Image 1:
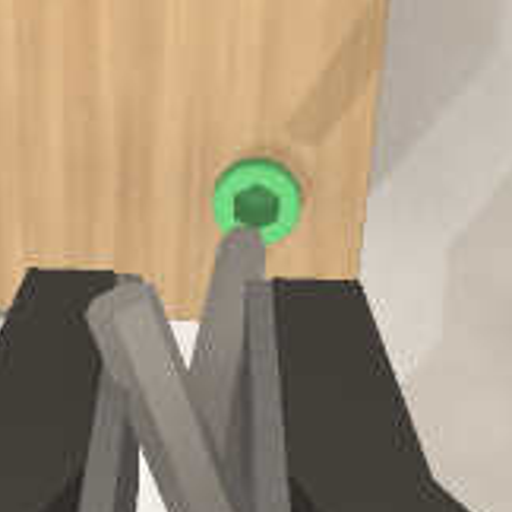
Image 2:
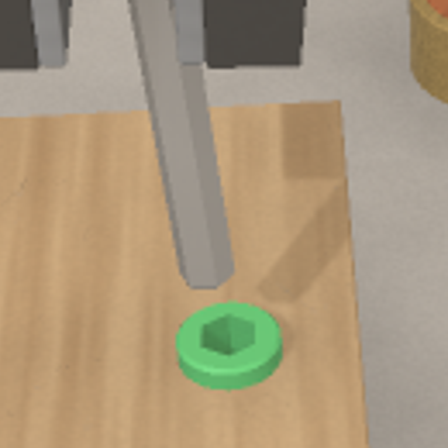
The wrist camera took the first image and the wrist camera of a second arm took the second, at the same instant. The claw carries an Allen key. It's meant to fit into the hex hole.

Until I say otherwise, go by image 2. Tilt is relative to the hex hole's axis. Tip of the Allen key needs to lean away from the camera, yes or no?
Yes
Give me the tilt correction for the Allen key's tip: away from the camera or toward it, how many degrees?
Away from the camera, 3.2°
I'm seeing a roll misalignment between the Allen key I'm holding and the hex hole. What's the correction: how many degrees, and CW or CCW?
21.6° CW
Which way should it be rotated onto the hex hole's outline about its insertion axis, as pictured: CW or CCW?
CW
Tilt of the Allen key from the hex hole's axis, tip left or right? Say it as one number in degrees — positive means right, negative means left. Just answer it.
2.7
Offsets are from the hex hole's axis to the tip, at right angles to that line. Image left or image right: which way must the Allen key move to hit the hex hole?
Image right
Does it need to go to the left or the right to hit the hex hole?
right
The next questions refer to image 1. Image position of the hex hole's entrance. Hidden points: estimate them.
(256, 207)
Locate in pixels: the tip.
(243, 244)
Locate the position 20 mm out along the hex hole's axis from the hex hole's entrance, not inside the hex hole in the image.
(253, 287)
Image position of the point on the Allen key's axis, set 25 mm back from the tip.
(223, 349)
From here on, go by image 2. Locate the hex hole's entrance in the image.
(228, 334)
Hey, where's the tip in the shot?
(207, 275)
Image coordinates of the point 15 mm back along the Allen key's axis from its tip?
(184, 143)
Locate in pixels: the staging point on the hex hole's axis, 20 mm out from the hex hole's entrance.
(210, 174)
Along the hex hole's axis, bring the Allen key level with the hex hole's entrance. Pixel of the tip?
(215, 341)
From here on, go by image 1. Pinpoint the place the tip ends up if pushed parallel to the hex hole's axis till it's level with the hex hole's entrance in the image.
(245, 212)
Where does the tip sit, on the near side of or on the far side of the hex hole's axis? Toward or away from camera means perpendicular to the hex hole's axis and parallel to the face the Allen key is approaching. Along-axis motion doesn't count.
Far side
